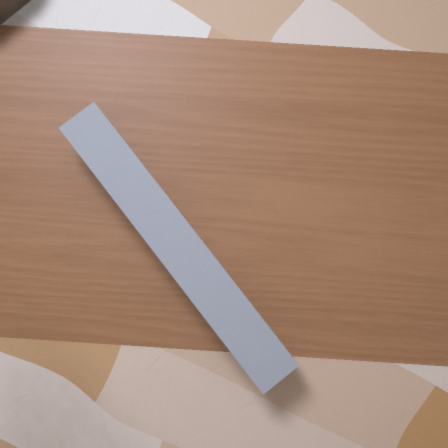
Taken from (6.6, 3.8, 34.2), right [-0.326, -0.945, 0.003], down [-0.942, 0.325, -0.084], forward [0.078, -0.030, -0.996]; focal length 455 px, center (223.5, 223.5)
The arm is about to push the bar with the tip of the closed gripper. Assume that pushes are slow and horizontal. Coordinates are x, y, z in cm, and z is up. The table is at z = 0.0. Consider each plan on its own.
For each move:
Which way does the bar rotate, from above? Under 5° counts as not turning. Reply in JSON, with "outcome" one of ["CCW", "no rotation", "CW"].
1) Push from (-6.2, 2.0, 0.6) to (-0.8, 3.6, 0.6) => {"outcome": "no rotation"}
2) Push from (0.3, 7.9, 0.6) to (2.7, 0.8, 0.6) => {"outcome": "CCW"}
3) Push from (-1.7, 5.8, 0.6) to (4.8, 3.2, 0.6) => {"outcome": "CCW"}
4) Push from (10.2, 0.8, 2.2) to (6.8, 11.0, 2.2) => {"outcome": "CW"}
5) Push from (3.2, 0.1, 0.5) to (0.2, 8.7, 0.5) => {"outcome": "CW"}
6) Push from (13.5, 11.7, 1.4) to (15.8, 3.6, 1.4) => {"outcome": "CW"}
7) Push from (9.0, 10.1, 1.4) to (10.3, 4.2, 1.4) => {"outcome": "CW"}
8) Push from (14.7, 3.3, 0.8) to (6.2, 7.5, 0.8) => {"outcome": "no rotation"}
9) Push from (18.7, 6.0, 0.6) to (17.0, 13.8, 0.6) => {"outcome": "CCW"}
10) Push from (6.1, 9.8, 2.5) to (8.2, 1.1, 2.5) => {"outcome": "CCW"}
